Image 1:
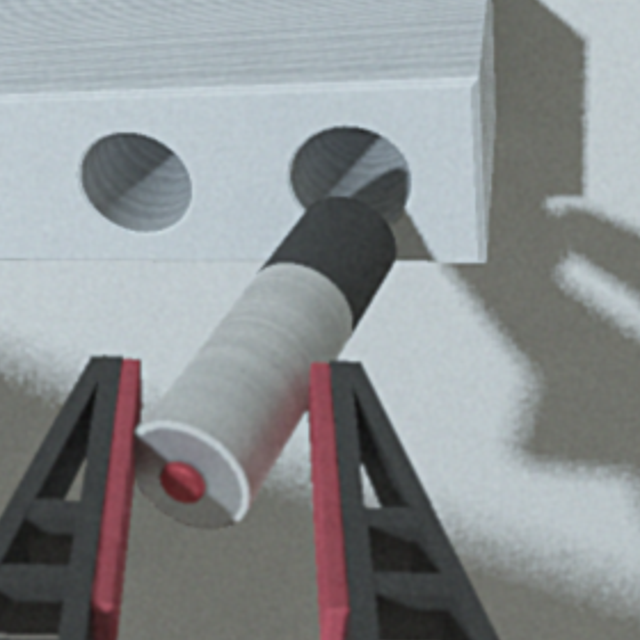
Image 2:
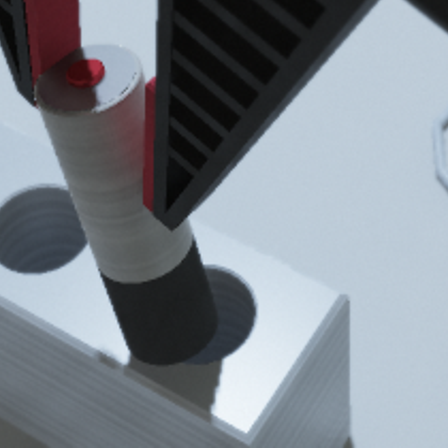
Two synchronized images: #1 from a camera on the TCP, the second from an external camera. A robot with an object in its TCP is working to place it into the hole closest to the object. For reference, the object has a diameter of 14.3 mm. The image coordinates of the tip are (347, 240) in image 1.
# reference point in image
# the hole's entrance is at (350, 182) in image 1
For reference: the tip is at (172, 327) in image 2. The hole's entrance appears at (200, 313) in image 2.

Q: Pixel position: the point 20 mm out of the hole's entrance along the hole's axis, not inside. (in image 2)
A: (190, 238)
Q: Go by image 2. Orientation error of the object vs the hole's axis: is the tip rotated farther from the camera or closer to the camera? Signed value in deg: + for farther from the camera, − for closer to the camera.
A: -10
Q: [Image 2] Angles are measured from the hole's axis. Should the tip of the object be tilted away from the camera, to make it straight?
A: Yes
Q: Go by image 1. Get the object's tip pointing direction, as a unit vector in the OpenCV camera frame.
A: [0.41, -0.47, 0.78]
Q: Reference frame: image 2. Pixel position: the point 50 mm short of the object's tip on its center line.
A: (86, 76)
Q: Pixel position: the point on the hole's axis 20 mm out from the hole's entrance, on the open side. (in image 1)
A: (328, 263)
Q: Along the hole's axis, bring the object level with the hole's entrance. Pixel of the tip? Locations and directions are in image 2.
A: (175, 345)
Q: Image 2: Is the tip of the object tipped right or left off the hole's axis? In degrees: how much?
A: Right, 6°
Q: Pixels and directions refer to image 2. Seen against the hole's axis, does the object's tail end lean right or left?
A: Left
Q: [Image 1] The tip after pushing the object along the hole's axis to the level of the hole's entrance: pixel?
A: (352, 221)
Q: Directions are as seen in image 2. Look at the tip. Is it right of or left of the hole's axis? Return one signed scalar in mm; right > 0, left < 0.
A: -4.6
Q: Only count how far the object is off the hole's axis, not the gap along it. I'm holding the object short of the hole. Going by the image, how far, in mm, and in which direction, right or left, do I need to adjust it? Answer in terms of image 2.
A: 4.6 mm, right
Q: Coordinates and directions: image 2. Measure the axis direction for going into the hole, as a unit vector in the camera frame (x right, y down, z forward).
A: [0.01, 0.72, 0.69]
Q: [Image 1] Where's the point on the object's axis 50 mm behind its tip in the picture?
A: (185, 478)
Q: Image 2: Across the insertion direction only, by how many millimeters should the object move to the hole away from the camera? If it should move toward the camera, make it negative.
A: +4.6 mm
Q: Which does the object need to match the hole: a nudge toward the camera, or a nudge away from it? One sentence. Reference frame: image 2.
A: It needs a nudge away from the camera.
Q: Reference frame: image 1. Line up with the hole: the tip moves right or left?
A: Left
